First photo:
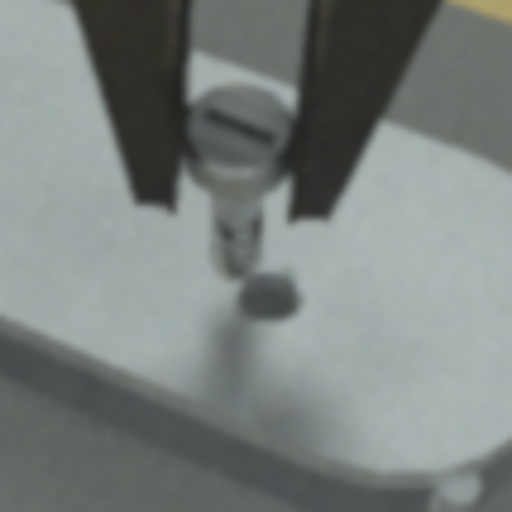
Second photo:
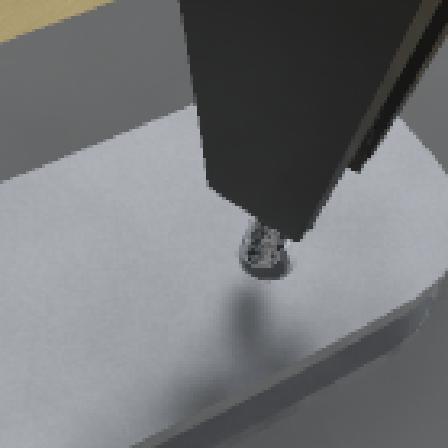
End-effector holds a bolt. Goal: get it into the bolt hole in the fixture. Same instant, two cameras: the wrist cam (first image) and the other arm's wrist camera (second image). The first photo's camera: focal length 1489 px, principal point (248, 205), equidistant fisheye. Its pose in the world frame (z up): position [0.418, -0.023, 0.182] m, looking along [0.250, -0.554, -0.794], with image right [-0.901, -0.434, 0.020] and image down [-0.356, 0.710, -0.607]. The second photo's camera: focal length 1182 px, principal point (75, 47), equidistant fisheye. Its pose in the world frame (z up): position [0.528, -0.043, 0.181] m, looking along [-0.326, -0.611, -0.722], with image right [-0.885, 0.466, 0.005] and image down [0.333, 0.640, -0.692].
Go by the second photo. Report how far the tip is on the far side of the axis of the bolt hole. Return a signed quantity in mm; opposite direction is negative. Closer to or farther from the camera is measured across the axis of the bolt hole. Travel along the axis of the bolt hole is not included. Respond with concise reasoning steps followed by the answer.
The second photo: tip at (259, 251), bolt hole at (266, 256)
The first photo: tip at (235, 261), bolt hole at (269, 292)
Let g be the gap along the axis, d the offset away from the second photo's camera, and s the offset to the right in the second photo
s ≈ -1.2 mm
In the second photo it looks 0.5 mm out along the axis: 0.57 g + 0.82 d = 0.5
In the first photo it looks -4.1 mm across the axis (right is positive): 0.92 d + 0.39 s = -4.1
Solving: g = 6.6 mm, d = -3.9 mm
So: -3.9
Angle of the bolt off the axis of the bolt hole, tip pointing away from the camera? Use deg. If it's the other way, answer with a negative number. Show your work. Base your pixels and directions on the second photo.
If it were straight, the bolt would be seen about 35° from end-on
It's seen about 33° from end-on
Its upper end leans 35 - 33 = 2° nearer to the camera, so its tip points further from the camera
So: 2
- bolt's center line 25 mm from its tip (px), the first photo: (238, 140)
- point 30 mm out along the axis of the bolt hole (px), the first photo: (278, 129)
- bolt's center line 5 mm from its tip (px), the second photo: (267, 233)
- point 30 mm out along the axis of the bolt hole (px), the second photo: (296, 128)
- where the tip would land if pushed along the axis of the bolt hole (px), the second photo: (253, 276)
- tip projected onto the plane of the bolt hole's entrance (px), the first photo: (234, 293)
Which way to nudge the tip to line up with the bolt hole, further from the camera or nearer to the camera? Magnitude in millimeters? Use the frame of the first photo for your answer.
further, 0.4 mm
